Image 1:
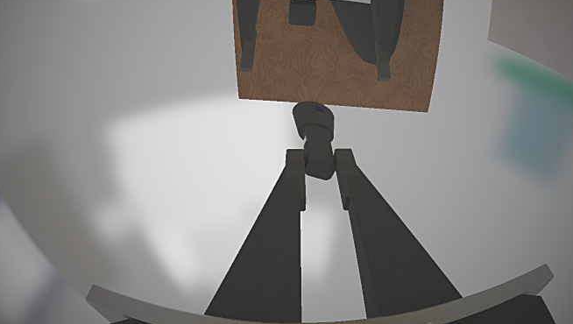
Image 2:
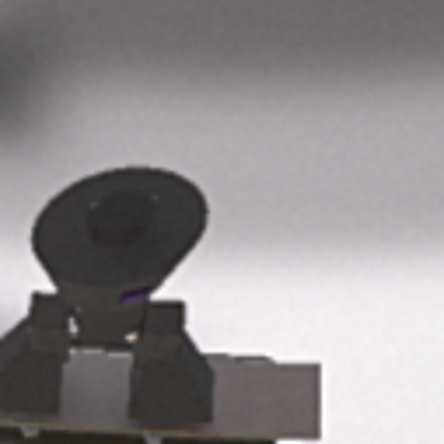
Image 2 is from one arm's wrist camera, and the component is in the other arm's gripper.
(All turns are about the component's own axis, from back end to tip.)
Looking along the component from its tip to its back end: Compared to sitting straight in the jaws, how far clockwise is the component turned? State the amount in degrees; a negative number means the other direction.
-20.4
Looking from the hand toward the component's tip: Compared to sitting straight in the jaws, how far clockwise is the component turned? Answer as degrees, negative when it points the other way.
20.4
